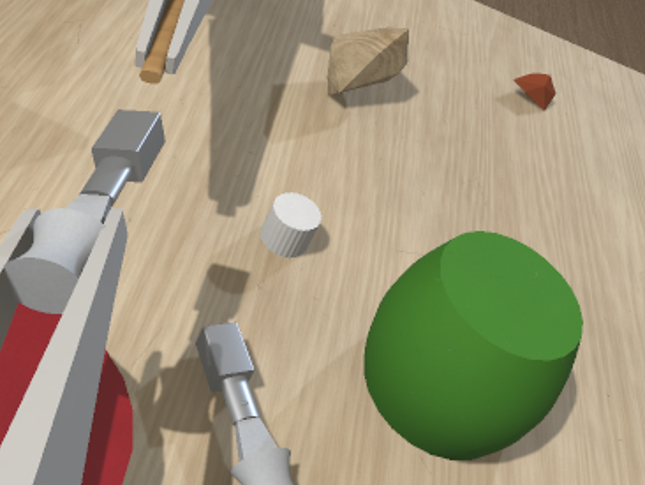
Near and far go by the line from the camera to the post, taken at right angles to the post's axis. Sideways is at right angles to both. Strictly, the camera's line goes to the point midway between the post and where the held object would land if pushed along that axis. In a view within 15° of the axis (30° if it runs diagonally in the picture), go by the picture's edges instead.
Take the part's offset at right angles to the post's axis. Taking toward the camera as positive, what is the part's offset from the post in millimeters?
3.3 mm
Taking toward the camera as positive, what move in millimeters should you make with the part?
-3.3 mm
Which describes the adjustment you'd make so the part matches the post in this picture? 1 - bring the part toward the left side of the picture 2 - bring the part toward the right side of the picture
1
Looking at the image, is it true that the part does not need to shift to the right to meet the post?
Yes
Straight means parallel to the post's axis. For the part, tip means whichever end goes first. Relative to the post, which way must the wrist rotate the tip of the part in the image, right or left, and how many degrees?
Left, 7 degrees
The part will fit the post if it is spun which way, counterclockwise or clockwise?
clockwise
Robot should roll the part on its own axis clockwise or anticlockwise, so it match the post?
clockwise
